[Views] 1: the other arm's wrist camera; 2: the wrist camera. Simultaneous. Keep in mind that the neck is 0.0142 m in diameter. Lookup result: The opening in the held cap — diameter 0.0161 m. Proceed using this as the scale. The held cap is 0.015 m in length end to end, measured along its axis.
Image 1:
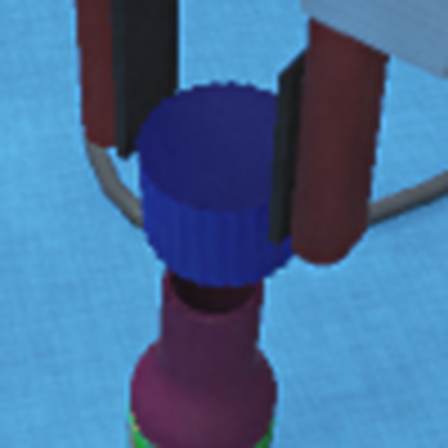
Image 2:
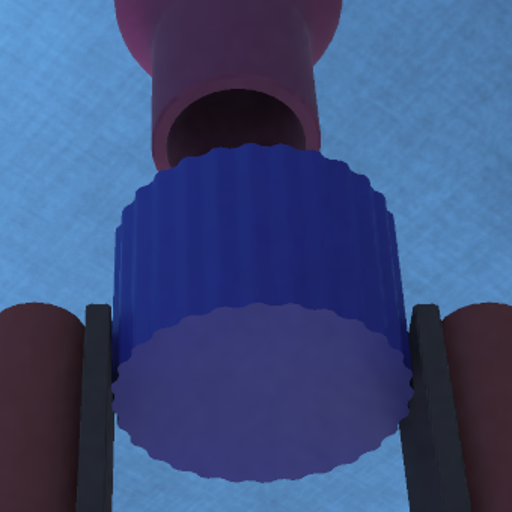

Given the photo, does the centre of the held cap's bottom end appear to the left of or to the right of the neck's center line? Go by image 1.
right

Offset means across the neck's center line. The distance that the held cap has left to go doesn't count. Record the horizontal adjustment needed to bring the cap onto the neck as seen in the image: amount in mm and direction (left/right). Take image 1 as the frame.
0.9 mm left
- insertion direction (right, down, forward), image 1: [-0.07, 0.74, 0.67]
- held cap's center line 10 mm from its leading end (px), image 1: [225, 170]

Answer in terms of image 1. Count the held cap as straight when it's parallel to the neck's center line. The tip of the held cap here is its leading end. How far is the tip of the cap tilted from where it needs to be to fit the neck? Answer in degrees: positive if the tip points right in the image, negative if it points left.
+4°

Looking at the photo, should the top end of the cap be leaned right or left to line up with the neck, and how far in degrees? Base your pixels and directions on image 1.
Right, 4°
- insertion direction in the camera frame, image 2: [0.00, -0.72, 0.70]
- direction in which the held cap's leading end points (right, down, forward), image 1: [0.01, 0.67, 0.74]
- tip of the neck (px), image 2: [236, 147]
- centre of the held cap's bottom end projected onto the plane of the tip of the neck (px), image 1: [219, 285]

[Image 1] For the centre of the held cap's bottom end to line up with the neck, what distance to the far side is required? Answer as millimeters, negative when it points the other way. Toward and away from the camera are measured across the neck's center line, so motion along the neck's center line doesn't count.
0.6
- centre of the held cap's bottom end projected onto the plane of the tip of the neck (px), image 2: [248, 147]
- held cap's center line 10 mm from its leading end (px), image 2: [259, 346]
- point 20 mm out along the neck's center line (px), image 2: [244, 309]
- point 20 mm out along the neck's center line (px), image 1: [223, 175]

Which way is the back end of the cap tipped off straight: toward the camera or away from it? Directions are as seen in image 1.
The back end is tipped toward the camera.

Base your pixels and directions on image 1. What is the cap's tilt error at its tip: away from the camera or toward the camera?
The tip is off by 7° away from the camera.
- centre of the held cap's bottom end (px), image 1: [226, 220]
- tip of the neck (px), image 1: [213, 281]
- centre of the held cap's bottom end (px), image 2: [254, 245]
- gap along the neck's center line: 12.6 mm
